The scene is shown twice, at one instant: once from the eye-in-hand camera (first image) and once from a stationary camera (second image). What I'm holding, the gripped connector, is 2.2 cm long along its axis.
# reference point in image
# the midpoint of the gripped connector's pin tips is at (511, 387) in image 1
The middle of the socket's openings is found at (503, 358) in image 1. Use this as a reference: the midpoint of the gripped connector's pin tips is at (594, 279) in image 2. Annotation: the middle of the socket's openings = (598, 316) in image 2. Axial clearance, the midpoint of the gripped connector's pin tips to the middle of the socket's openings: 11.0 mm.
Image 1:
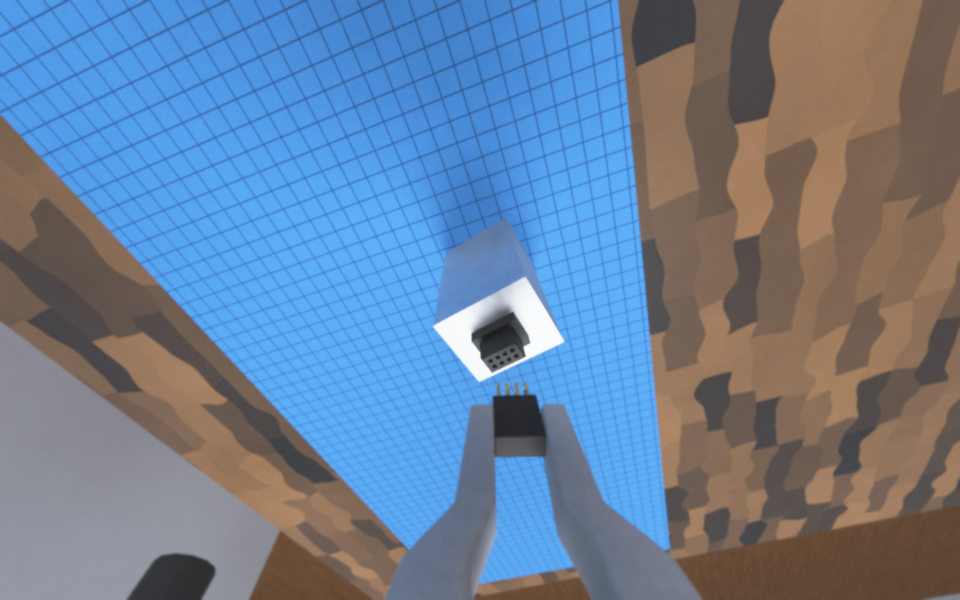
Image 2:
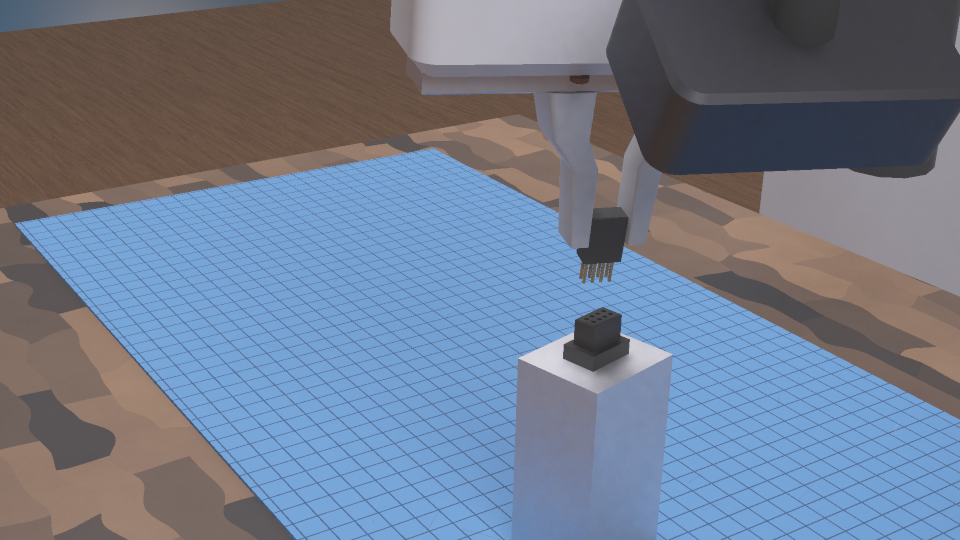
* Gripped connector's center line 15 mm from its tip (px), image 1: (517, 425)
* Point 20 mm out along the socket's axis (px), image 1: (510, 410)
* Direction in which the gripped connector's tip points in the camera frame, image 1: [0.00, -0.34, 0.94]
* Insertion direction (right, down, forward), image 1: [-0.03, -0.50, 0.87]
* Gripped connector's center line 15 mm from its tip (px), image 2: (602, 233)
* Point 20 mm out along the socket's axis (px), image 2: (602, 251)
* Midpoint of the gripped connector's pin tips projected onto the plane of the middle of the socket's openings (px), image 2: (592, 314)
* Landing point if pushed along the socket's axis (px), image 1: (507, 361)

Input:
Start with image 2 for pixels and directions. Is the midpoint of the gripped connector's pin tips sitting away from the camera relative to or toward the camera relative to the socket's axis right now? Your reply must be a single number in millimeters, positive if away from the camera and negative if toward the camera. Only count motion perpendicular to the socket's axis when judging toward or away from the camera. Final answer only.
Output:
+1

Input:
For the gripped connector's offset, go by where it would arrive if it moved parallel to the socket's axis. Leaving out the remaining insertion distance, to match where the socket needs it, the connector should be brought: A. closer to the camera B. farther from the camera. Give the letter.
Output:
A

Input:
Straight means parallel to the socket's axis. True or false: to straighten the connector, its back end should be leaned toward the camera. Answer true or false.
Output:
false

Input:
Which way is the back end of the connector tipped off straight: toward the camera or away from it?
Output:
The back end is tipped toward the camera.

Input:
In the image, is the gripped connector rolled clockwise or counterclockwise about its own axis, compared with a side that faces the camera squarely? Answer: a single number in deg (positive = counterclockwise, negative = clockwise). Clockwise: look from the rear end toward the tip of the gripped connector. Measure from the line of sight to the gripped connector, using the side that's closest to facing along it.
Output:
+25

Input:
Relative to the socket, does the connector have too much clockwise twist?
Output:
Yes.

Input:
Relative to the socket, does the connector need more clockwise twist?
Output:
No.

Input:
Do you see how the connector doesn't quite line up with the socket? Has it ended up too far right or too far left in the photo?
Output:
It's ended up too far left.
